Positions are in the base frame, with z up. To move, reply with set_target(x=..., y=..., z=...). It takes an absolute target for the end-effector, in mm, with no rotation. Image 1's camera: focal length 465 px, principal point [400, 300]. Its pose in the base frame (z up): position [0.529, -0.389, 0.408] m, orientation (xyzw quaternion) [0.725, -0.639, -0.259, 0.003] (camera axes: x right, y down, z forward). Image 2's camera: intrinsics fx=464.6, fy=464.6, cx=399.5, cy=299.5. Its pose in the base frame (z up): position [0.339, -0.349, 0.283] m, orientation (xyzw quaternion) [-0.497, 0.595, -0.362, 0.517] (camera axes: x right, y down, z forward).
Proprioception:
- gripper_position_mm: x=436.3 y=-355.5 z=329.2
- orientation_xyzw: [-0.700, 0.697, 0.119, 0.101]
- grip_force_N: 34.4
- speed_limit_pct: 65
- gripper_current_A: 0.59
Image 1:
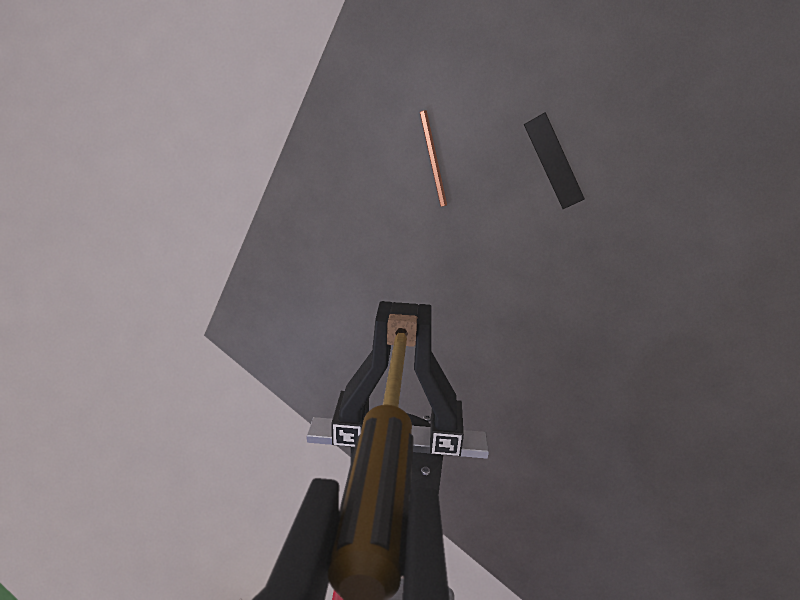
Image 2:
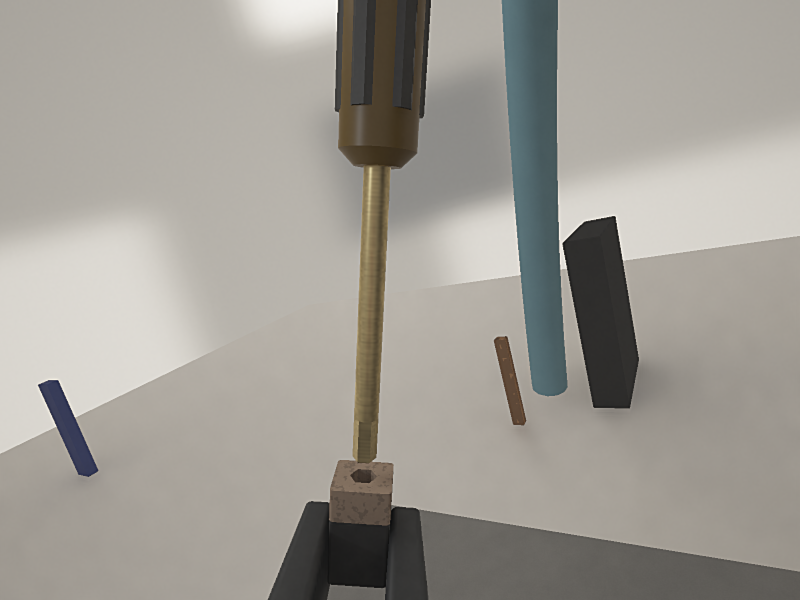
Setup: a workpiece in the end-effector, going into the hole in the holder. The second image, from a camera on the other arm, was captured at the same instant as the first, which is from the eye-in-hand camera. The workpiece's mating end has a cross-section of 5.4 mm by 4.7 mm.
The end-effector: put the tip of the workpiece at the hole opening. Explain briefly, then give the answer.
Now at x=436.3 y=-355.5 z=329.2
Move by x=-0.2 y=1.4 z=-4.1
x: 436.3 - 0.2 = 436.1
y: -355.5 + 1.4 = -354.1
z: 329.2 - 4.1 = 325.1
Answer: set_target(x=436.1, y=-354.1, z=325.1)
